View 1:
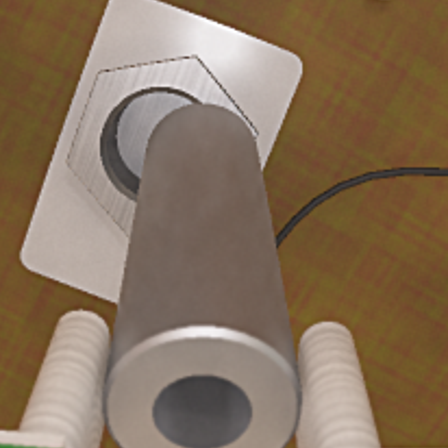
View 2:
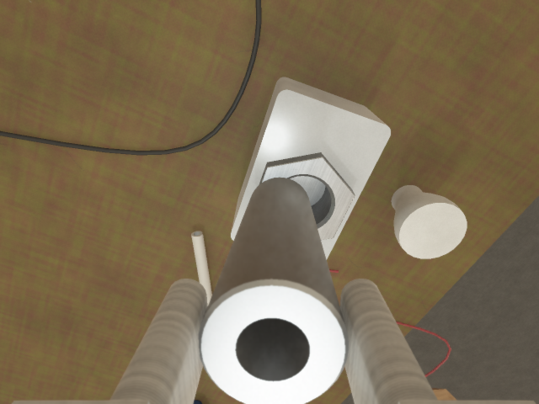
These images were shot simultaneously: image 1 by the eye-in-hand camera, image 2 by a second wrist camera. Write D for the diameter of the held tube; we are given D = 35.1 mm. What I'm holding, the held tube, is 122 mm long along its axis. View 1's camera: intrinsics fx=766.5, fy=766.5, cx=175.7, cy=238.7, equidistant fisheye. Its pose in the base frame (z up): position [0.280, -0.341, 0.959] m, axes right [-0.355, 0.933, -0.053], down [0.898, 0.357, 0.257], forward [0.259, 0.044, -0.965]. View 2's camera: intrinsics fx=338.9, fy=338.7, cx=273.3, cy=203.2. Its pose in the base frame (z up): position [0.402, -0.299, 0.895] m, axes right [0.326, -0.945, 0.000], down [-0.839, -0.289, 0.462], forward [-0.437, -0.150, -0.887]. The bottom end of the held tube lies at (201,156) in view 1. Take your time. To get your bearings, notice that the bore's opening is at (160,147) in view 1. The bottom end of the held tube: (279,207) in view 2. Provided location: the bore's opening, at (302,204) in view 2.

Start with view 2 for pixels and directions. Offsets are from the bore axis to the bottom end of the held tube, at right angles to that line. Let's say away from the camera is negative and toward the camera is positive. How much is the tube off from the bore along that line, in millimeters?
+2.8 mm
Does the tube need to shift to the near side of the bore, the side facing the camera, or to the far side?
far
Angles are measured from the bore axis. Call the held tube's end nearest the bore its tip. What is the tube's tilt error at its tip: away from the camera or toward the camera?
The tip is off by 12.5° away from the camera.
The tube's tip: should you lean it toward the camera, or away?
toward
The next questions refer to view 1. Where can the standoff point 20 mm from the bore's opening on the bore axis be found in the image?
(155,157)
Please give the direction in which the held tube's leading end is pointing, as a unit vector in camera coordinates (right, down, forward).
[0.03, -0.46, 0.89]
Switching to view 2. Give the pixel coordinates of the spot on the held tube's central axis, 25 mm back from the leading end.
(278,220)
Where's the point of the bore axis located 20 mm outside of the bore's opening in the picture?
(304,222)
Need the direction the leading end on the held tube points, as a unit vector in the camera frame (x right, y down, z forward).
[0.03, -0.26, 0.97]
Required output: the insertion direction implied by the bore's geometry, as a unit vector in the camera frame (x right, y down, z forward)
[0.00, -0.46, 0.89]
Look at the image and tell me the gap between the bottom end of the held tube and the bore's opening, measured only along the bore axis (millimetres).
5.7 mm
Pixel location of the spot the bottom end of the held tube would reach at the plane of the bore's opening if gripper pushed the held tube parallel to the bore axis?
(279,202)
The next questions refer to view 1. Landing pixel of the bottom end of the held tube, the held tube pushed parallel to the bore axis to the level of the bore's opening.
(202,153)
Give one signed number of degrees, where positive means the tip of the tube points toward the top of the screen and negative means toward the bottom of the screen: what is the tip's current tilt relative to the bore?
12.5
